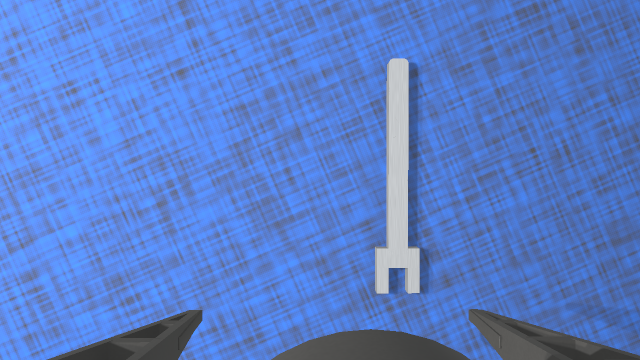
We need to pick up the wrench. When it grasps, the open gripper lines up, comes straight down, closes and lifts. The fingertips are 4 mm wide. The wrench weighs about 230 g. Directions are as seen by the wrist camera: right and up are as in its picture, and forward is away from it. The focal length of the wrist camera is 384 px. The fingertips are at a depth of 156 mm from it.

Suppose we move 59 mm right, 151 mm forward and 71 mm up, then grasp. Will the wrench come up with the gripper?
Yes
